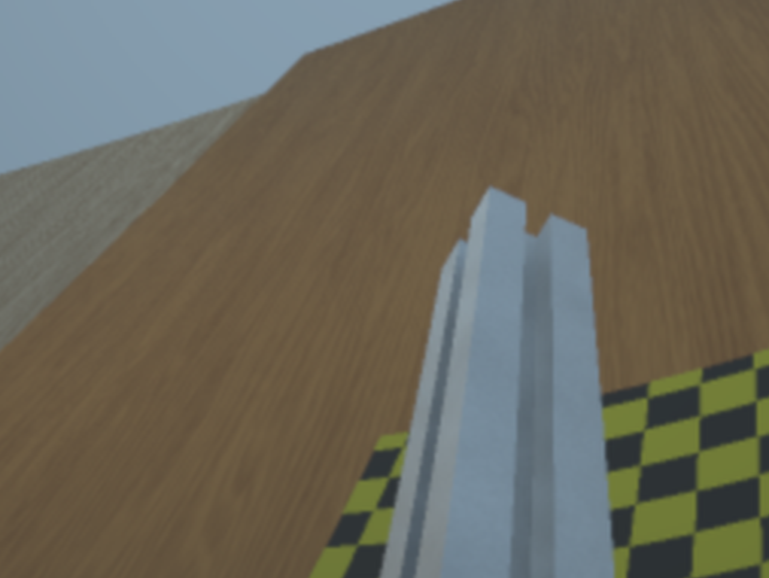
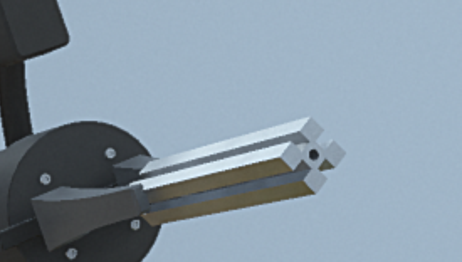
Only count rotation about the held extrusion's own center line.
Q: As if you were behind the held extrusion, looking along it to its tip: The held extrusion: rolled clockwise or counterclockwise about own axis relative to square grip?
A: clockwise
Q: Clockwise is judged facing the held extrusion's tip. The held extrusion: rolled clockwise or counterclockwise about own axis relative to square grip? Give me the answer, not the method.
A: counterclockwise
